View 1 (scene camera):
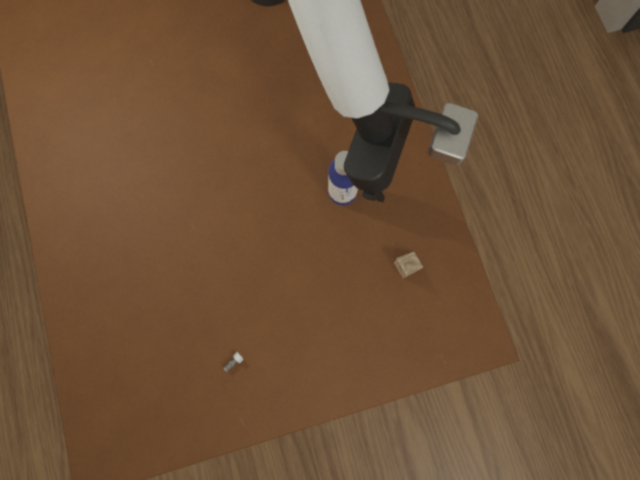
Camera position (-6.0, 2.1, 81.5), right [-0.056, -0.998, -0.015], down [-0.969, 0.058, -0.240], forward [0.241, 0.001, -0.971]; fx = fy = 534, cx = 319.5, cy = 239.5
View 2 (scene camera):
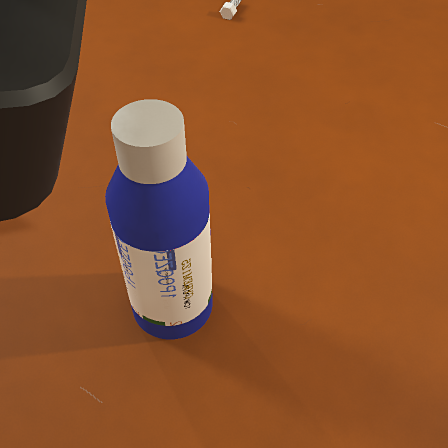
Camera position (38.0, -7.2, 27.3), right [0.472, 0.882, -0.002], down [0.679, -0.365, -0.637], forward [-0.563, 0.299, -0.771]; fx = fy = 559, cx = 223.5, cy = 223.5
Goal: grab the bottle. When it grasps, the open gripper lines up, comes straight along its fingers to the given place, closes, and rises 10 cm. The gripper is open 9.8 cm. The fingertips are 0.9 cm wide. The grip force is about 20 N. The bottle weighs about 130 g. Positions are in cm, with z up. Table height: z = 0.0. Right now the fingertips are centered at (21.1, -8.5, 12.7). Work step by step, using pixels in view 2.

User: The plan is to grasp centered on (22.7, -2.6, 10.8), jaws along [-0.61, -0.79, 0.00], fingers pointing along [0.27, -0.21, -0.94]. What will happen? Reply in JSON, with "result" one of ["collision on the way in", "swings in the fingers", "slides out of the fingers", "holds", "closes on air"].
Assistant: Open fingertips: (32, 169) and (267, 198)
Their height above the table: 10.8 cm
Way in: clear.
The fingers overlap it by 2.7 cm from their tips.
Width at the pads: 2.7 cm
Once gripped, the pads press on it head-on.
Weight: about 130 g
Center of mass: (164, 241)
The pads can hold that.
Answer: {"result": "holds"}
